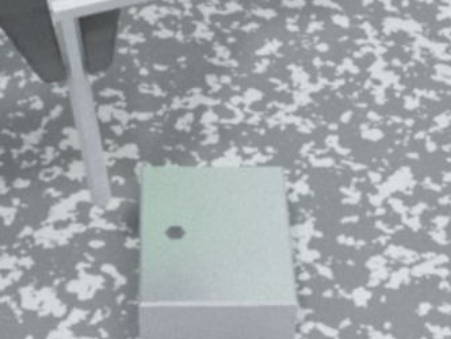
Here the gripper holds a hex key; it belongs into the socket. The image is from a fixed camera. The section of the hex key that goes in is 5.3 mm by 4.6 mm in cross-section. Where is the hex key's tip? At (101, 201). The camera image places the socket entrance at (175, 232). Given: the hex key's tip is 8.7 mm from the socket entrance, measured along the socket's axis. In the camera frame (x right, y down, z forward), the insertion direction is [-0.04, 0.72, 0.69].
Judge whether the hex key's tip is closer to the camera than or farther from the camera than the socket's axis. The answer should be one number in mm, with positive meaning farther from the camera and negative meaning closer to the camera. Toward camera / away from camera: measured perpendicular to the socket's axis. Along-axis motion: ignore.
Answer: 3.0

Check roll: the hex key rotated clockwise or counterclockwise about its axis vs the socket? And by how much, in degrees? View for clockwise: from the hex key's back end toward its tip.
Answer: 14.3 degrees counterclockwise

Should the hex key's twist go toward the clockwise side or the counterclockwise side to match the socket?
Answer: clockwise

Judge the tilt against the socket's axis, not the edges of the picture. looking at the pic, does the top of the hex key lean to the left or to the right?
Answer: left

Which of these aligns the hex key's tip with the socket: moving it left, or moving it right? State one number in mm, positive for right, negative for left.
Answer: 18.9

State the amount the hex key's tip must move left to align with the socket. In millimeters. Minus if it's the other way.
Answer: -18.9

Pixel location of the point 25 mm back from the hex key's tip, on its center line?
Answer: (86, 125)

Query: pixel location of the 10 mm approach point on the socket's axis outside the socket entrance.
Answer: (175, 204)

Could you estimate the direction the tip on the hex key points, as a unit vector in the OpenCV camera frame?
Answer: [0.07, 0.71, 0.70]

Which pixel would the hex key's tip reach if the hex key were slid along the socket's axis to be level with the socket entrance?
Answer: (102, 225)

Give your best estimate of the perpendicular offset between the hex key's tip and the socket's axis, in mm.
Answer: 19.1
